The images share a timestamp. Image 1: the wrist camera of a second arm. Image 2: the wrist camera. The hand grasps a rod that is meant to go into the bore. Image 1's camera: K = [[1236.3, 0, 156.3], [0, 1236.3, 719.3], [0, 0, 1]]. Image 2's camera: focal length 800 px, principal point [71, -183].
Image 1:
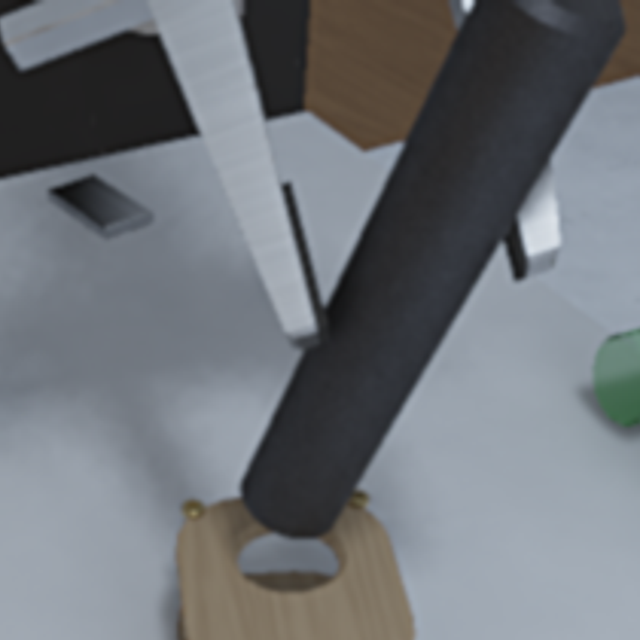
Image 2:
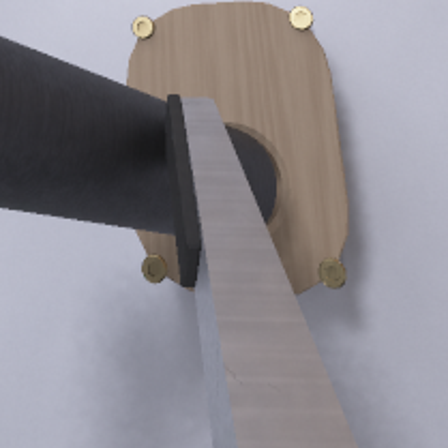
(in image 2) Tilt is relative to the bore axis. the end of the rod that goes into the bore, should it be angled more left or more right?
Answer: left
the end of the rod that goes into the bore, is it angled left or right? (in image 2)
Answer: right
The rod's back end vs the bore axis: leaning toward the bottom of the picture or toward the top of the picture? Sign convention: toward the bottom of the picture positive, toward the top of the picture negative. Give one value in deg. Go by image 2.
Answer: -8
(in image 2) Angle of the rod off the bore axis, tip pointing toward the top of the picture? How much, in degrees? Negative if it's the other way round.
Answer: -8
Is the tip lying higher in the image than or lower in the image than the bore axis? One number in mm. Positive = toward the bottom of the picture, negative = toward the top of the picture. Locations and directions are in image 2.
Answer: 0
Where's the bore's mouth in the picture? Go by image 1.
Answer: [288, 554]
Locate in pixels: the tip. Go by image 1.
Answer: [285, 506]
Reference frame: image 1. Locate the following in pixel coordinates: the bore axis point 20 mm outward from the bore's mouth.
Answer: [293, 486]
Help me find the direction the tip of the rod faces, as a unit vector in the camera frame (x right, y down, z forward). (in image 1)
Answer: [-0.29, 0.56, 0.78]
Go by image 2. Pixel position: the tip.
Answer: [230, 185]
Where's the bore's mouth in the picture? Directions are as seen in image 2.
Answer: [230, 183]
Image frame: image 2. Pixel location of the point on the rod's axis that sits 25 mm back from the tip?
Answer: [177, 170]
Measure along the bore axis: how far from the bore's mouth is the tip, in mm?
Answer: 14 mm
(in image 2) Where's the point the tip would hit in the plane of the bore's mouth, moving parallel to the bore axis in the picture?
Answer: [237, 183]
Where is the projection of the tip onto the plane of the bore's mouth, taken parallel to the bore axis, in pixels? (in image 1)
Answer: [282, 554]
